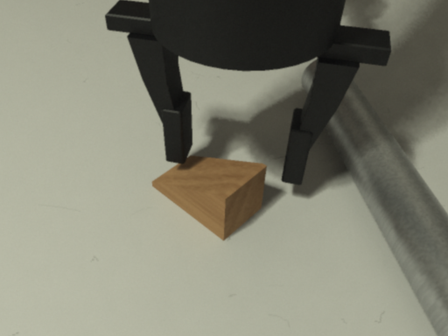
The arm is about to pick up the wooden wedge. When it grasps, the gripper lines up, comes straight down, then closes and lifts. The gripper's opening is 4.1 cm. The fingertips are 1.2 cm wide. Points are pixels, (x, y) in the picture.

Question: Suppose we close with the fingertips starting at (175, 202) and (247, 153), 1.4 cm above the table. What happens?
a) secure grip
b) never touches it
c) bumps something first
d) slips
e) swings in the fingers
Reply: a
